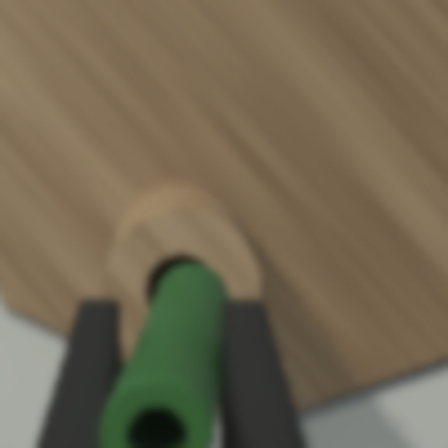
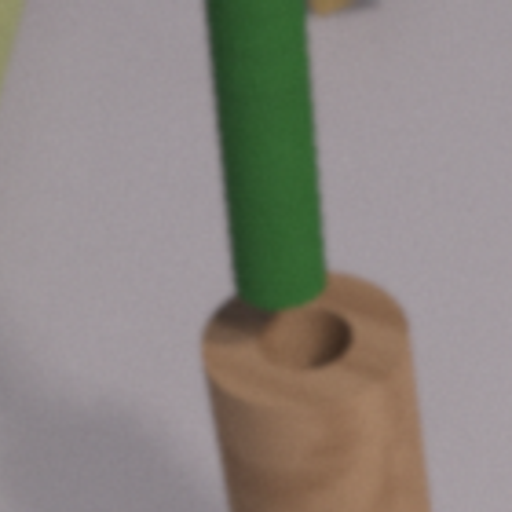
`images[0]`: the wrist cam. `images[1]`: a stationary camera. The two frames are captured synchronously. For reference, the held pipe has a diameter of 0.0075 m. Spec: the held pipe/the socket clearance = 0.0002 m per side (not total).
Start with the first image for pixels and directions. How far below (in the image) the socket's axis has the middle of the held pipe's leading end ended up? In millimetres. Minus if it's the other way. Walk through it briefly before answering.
Leading end at (193, 300), socket at (181, 290)
Gap along the axis ≈ 6.3 mm
Pushed straight in, it lands at (192, 292)
Its miss has a component of 1.5 px down in the image
Scale that way ≈ 9.51 px/mm
Offset = 1.5 / 9.51 = 0.2 mm
So: 0.2

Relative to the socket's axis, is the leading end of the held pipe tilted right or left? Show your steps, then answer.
Leading end at (193, 300)
50 mm back along its center line: (167, 397)
If it were straight, that would be at (202, 393)
The difference has a component of 35.1 px left
At about 13.65 px/mm, that's 35.1 / 13.65 = 2.6 mm
Its back end leans asin(2.6 / 50) = 3° that way, so its leading end points right
So: right
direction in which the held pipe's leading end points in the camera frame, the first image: [0.05, 0.06, 1.00]
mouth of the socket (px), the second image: (305, 338)
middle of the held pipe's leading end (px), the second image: (280, 280)
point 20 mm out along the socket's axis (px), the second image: (274, 138)
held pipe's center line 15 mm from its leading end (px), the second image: (265, 124)
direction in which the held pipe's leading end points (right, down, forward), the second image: [-0.04, 0.65, 0.76]
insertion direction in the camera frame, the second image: [0.01, 0.64, 0.77]
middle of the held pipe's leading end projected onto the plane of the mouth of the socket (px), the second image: (289, 340)
